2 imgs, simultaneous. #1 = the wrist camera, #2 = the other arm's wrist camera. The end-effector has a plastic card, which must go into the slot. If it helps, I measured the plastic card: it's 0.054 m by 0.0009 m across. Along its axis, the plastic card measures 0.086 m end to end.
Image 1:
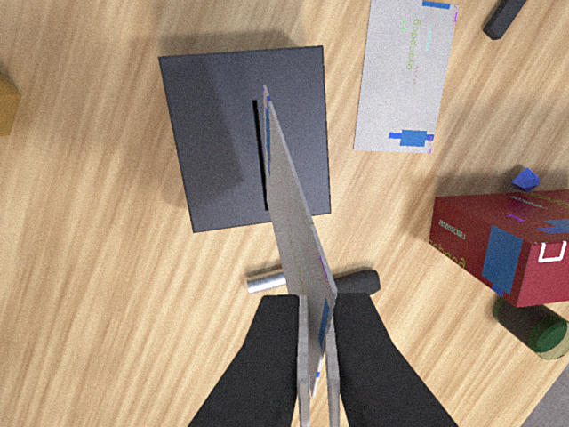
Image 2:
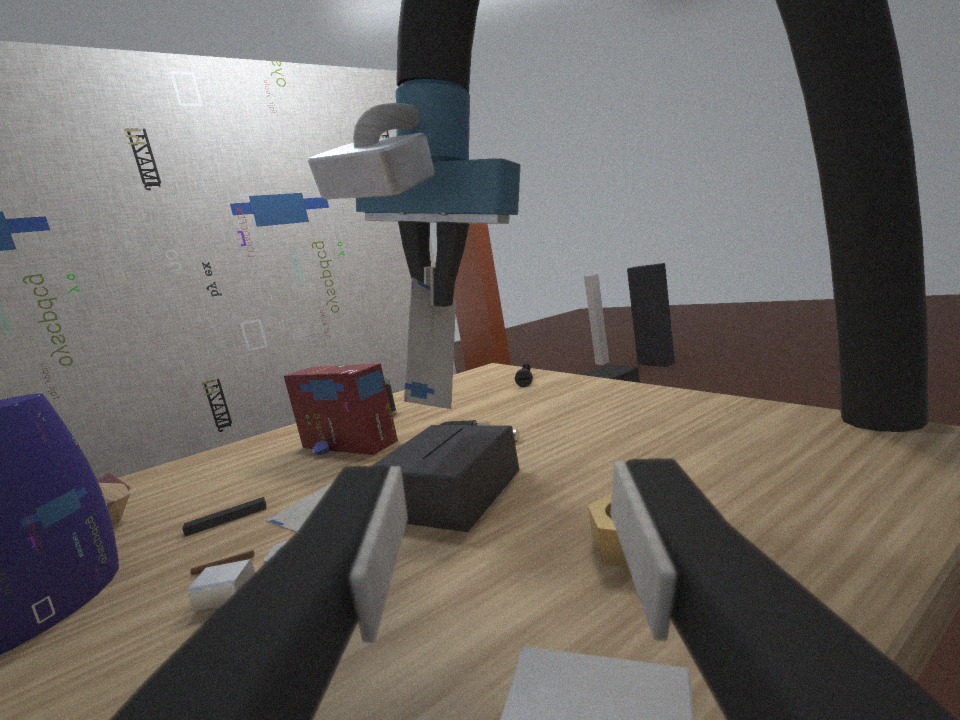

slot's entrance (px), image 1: [261, 158]
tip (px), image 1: [266, 150]
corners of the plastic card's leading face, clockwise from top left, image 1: [263, 88], [265, 88], [268, 197], [266, 197]
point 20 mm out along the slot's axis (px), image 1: [265, 165]
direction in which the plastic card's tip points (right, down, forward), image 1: [-0.21, -0.69, 0.69]
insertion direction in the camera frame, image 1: [-0.19, -0.32, 0.93]
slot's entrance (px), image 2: [444, 442]
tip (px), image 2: [429, 405]
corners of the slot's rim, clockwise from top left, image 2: [422, 458], [461, 428], [463, 428], [424, 458]
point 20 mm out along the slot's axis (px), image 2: [438, 416]
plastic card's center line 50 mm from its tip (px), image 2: [432, 336]
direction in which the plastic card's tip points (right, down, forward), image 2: [-0.03, 0.98, -0.19]
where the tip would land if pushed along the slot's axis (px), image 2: [437, 447]
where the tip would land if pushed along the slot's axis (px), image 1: [259, 140]
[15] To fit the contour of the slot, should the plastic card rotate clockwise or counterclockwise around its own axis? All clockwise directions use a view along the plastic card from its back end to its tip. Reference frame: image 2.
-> counterclockwise
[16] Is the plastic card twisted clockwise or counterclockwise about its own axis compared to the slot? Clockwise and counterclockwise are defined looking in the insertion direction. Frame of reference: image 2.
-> clockwise
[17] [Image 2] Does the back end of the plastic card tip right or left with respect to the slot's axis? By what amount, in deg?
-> right, 14°
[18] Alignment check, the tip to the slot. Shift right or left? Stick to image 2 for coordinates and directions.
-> right
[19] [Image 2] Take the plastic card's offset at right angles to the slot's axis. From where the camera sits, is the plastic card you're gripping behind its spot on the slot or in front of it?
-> In front
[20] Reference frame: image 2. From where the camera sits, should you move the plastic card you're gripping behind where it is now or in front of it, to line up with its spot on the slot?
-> Behind
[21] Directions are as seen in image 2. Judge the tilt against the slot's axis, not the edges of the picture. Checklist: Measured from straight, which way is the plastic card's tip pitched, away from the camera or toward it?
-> The tip is pitched 21° toward the camera.
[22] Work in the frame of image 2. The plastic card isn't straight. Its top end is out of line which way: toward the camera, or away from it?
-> away
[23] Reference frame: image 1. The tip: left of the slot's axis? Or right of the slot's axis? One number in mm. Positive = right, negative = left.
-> -0.7
